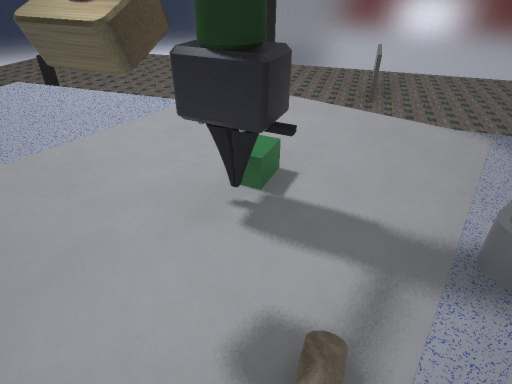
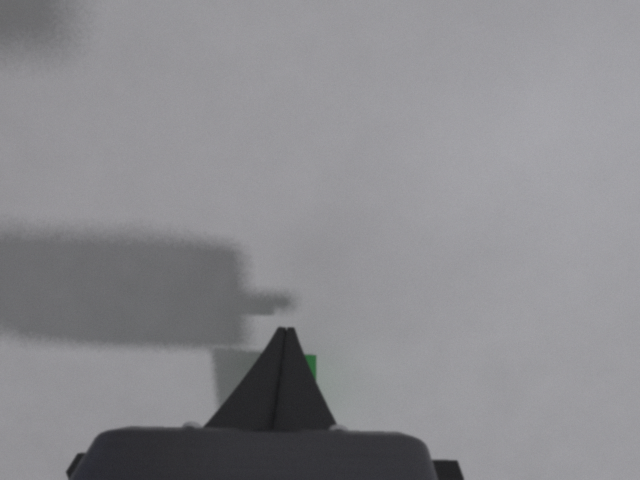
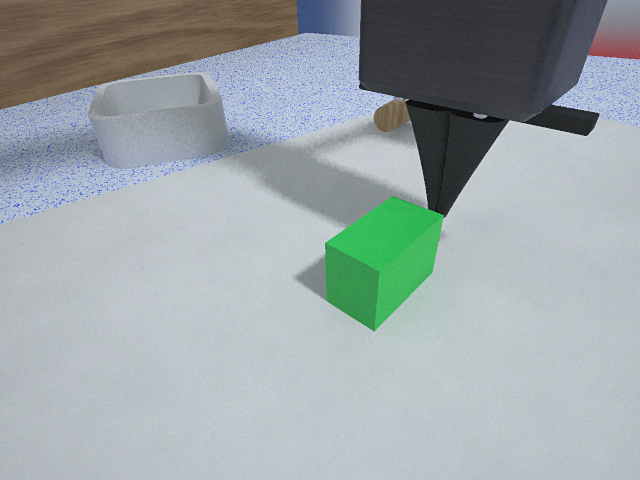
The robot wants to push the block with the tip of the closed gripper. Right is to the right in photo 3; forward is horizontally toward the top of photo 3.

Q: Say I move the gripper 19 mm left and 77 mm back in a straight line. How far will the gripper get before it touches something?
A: About 22 mm
